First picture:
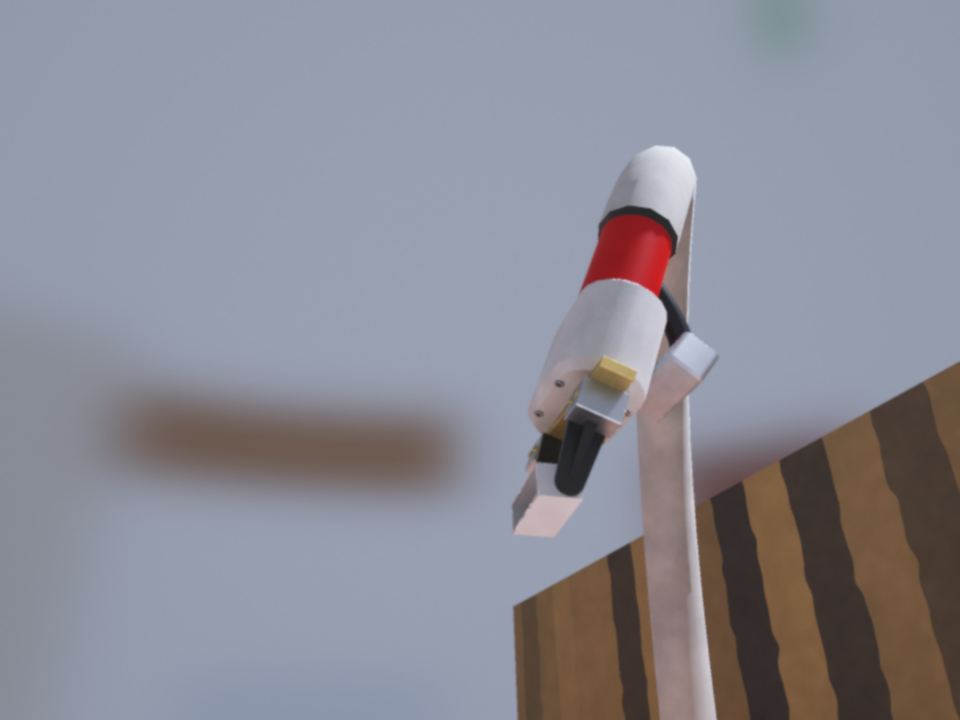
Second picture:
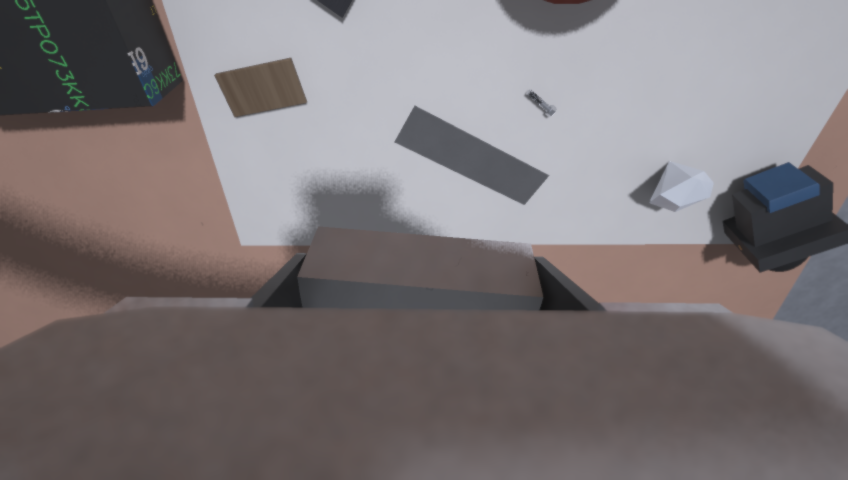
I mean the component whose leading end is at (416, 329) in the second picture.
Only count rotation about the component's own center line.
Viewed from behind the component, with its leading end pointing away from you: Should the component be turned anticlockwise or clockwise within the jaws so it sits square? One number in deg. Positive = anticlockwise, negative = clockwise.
4.3
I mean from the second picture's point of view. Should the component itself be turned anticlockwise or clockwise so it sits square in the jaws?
anticlockwise
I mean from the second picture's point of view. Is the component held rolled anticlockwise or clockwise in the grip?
clockwise
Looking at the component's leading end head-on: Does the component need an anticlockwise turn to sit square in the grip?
no
